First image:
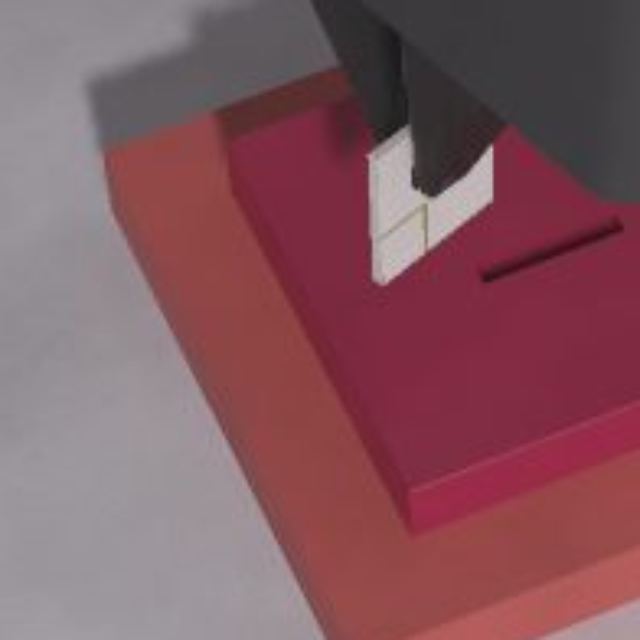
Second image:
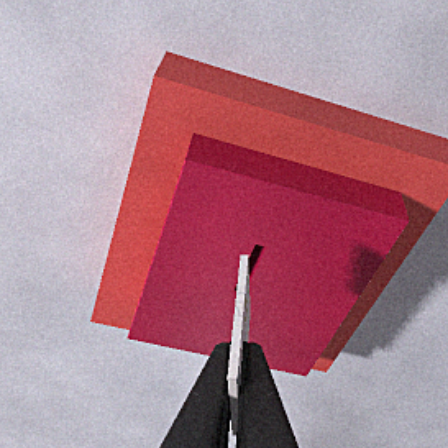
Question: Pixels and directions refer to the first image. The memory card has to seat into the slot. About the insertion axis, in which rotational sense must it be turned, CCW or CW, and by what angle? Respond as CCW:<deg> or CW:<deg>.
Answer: CW:19
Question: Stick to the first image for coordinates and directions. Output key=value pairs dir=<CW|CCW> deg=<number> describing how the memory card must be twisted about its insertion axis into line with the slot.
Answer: dir=CW deg=19
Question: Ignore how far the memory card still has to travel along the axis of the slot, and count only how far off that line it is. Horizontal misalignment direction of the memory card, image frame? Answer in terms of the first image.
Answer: left
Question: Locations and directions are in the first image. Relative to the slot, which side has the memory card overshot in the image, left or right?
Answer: Left
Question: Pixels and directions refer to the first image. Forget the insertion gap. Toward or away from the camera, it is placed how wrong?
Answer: Too much toward the camera
